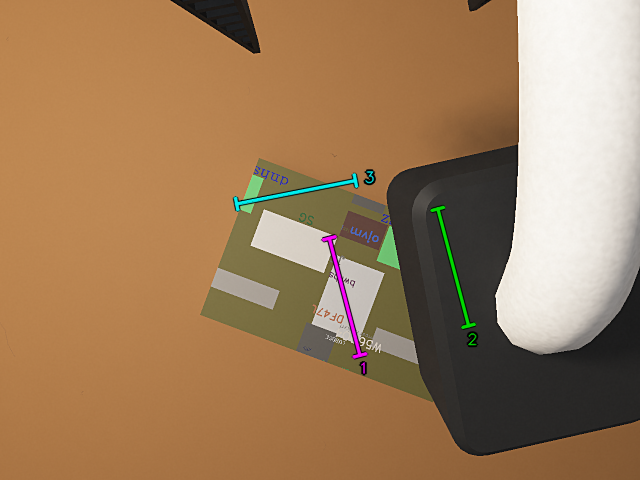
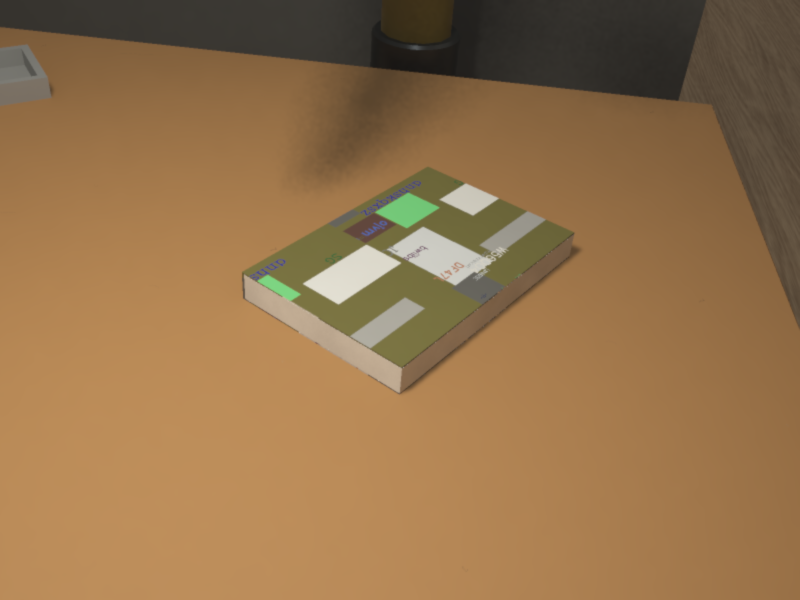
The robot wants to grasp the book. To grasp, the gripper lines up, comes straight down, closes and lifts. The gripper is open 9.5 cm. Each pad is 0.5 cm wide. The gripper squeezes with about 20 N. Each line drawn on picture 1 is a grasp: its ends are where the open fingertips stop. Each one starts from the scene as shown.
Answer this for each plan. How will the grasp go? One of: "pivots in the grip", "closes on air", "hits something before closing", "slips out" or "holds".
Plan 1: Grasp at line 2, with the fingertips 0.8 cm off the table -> slips out
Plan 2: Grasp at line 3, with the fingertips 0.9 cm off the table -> slips out
